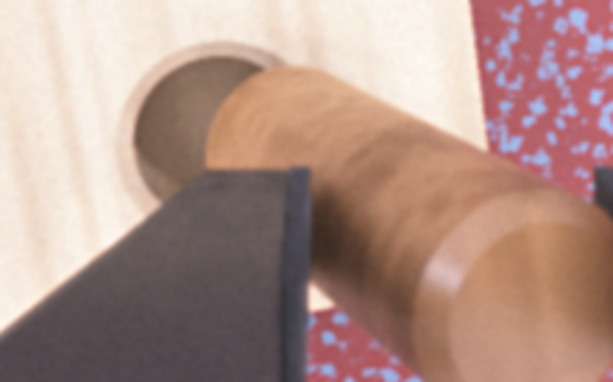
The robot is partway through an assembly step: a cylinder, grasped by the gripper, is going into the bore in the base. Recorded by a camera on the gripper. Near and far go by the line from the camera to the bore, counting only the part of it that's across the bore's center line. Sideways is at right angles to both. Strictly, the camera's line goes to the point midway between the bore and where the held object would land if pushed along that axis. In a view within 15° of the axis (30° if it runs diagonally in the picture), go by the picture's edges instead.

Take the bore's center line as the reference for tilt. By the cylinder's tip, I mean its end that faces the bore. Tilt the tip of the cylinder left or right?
Right

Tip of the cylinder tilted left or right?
Left

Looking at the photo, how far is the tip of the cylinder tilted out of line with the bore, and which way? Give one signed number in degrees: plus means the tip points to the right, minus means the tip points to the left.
-9°

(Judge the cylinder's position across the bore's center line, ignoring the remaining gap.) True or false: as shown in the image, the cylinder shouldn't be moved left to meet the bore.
False

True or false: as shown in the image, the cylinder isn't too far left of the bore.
True

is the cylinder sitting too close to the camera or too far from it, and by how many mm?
too far from the camera, 3.4 mm

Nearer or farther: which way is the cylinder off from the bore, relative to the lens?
Farther
